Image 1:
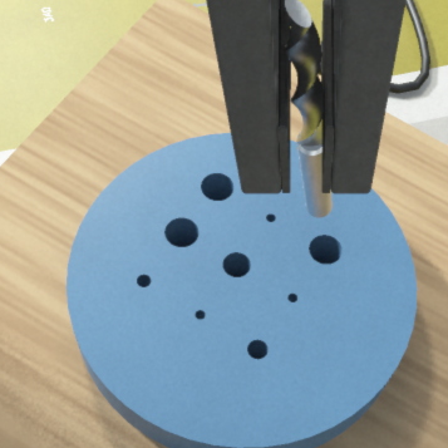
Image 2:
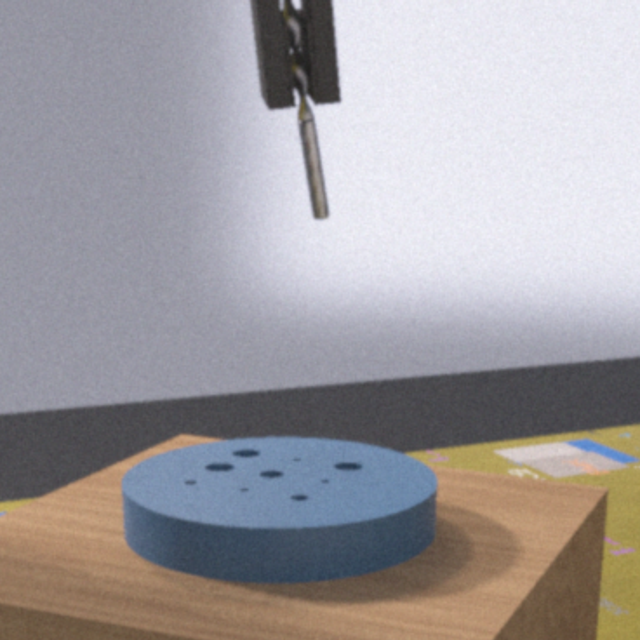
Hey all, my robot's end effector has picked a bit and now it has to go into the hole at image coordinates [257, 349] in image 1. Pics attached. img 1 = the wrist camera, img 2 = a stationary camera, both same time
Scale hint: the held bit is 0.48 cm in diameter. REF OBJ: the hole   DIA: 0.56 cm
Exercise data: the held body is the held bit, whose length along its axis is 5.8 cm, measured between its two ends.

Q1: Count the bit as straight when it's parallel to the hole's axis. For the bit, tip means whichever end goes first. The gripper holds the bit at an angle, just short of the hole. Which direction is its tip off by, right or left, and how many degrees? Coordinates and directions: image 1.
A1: Right, 8 degrees
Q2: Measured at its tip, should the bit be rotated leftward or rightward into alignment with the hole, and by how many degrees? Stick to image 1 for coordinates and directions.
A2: Leftward, 8°
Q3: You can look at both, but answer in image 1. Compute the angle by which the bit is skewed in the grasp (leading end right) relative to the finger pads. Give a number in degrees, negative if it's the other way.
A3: 3
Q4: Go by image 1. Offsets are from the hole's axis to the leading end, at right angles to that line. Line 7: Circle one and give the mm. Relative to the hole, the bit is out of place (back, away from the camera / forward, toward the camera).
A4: Forward, toward the camera, 2 mm
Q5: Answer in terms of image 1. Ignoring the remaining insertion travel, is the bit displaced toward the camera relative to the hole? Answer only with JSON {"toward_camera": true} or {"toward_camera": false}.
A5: {"toward_camera": true}
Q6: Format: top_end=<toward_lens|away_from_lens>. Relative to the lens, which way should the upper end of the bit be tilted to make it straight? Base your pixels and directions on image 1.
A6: top_end=away_from_lens
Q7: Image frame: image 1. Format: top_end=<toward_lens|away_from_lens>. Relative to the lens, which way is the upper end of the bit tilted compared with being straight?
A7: top_end=toward_lens
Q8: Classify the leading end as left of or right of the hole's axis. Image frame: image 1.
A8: right
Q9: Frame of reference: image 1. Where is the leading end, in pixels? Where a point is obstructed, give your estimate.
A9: (319, 206)
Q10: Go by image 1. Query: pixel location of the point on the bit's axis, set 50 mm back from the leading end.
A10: (302, 52)
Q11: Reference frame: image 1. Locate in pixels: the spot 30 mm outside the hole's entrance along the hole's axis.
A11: (266, 302)
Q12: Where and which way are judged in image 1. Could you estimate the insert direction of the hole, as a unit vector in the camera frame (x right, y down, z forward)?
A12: [-0.12, 0.41, 0.90]
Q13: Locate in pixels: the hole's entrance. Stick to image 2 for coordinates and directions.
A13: (300, 497)
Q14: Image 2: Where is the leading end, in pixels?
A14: (321, 218)
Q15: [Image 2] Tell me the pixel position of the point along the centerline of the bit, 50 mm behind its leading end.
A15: (290, 22)
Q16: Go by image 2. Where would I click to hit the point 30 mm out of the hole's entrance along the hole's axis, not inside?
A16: (299, 398)
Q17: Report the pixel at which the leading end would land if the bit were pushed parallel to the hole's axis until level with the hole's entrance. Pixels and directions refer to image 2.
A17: (321, 500)
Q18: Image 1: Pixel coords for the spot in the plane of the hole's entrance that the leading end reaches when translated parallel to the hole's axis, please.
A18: (279, 362)
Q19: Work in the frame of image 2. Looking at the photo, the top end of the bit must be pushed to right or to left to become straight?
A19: right
